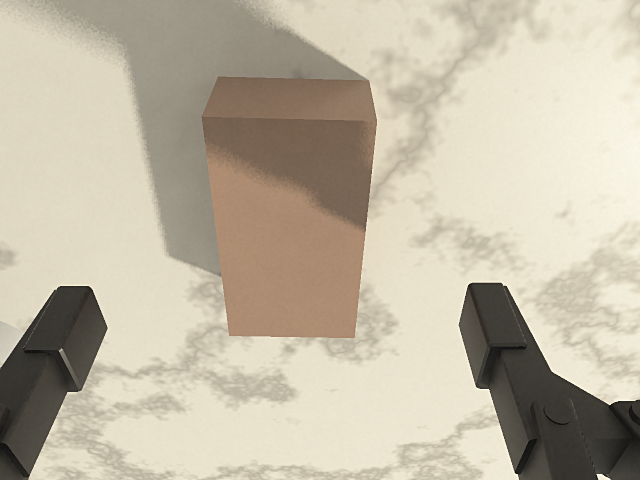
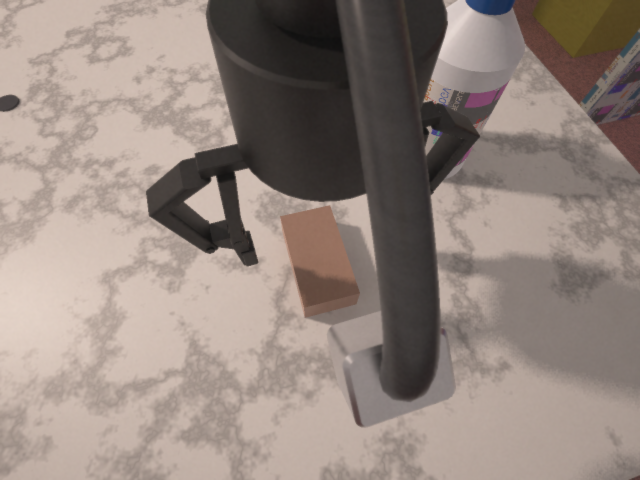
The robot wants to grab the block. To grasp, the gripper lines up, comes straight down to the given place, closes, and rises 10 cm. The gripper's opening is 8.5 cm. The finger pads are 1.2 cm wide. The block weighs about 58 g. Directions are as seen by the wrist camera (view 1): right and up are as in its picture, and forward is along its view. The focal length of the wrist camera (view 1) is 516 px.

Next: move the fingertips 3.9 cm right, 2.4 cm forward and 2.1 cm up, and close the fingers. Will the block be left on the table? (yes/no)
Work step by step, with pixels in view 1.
Open fingertips: (274, 223) and (577, 220)
Their height above the table: 1.2 cm
Way in: a finger hits the block at (247, 267).
Answer: yes
